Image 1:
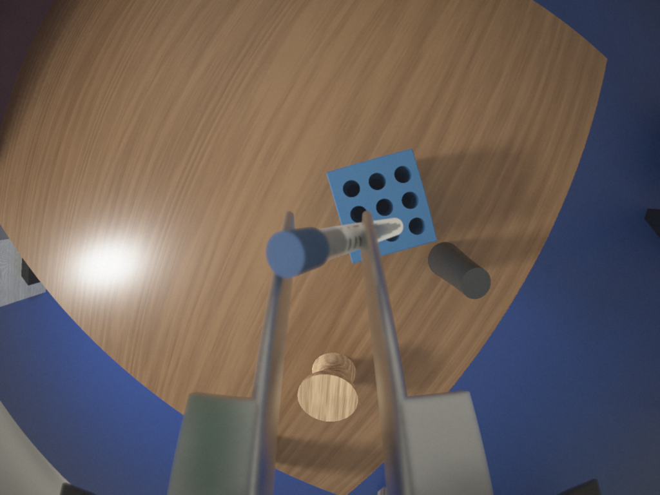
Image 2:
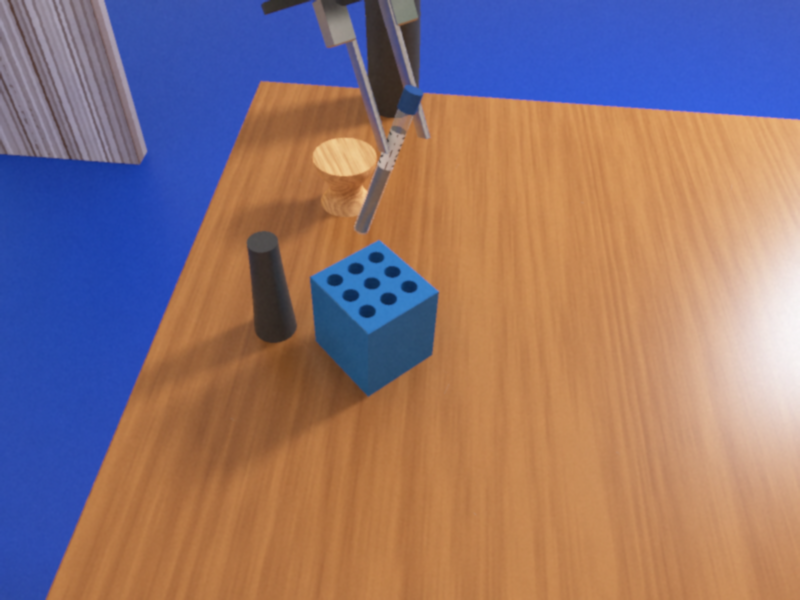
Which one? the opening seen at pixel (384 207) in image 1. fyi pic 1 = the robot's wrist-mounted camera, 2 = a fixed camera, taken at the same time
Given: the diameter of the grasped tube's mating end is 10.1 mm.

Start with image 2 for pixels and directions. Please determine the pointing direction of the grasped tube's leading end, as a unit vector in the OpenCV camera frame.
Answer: [-0.34, 0.73, 0.59]

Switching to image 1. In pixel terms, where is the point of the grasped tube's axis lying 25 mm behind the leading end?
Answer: x=381, y=229

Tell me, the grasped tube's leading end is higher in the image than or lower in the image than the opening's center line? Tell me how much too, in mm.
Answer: 10.5 mm lower

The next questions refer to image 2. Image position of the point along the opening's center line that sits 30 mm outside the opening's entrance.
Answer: x=371, y=253

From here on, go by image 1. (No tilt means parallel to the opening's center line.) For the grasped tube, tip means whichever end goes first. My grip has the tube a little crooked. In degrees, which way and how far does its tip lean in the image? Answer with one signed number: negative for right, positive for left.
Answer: -19.8°

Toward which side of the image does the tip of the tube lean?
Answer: Right

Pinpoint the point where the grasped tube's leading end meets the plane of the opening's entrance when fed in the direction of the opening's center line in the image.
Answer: x=390, y=222

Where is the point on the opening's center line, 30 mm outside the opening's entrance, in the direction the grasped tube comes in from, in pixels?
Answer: x=386, y=207

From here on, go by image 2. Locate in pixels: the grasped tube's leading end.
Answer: x=360, y=230

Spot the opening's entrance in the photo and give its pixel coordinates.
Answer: x=371, y=283

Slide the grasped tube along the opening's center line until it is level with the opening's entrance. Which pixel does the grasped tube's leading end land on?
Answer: x=361, y=275

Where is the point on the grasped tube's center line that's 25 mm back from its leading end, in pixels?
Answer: x=372, y=200

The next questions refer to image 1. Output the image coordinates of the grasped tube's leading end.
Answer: x=395, y=226

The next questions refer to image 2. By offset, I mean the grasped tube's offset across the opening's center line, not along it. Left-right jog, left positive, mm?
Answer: -7.6 mm

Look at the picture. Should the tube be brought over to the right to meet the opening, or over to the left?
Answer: right
